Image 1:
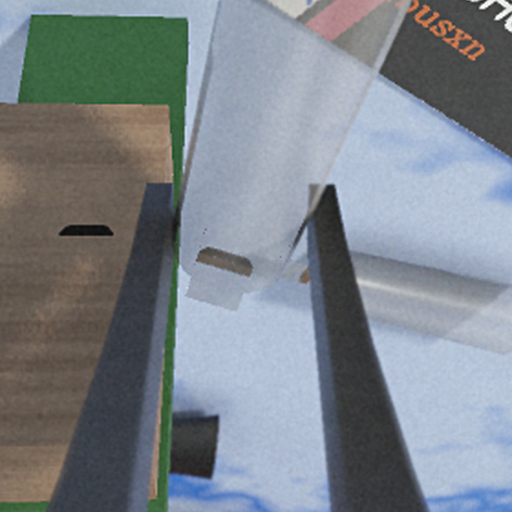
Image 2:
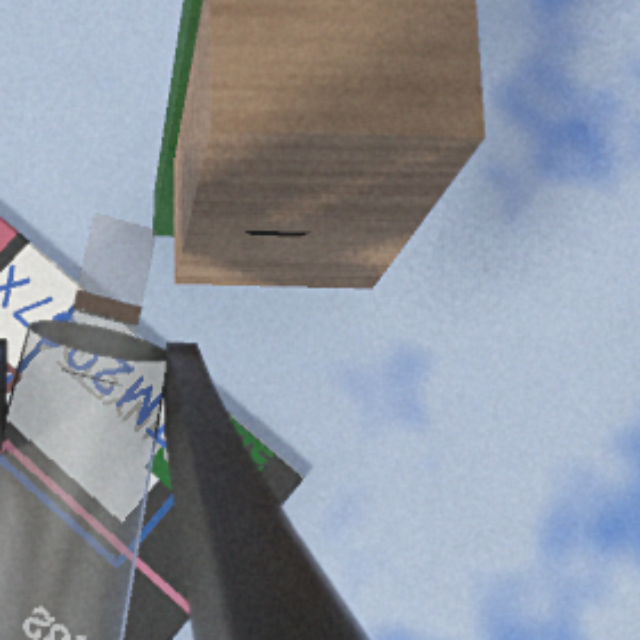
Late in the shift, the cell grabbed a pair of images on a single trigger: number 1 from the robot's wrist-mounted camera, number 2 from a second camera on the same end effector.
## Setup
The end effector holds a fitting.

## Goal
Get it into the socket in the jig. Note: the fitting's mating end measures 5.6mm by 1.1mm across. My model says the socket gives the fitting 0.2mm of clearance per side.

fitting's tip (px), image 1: x=212, y=300
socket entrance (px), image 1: x=86, y=230
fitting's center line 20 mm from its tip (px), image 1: x=250, y=185
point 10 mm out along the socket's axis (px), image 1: x=77, y=175
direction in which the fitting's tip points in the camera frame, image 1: [-0.26, 0.60, 0.76]
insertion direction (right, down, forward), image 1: [-0.08, 0.60, 0.79]
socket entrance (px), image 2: x=276, y=233
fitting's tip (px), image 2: x=124, y=222
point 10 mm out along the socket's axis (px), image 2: x=278, y=341
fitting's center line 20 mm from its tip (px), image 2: x=73, y=459
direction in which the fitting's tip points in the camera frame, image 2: [0.21, -0.93, 0.30]
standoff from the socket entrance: 2.6 mm
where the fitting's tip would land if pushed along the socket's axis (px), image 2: x=125, y=192
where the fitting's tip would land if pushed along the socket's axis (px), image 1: x=212, y=313

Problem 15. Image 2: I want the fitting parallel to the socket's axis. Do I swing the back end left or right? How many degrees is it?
11° right

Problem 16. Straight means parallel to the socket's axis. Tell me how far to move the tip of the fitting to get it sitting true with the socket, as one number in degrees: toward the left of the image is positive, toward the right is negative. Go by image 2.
11°

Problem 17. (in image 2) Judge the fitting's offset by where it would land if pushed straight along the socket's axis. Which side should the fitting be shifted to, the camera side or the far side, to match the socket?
The far side, 11.8 mm.

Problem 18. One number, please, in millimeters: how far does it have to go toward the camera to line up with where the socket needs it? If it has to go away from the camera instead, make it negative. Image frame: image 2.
-11.8 mm

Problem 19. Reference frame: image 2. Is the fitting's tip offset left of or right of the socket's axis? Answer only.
left

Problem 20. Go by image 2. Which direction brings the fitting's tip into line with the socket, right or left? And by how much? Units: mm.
13.2 mm right

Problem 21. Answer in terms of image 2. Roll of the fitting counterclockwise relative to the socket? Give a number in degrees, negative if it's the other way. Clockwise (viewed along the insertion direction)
-13

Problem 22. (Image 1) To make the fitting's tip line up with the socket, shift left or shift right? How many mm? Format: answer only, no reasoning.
12.5 mm left
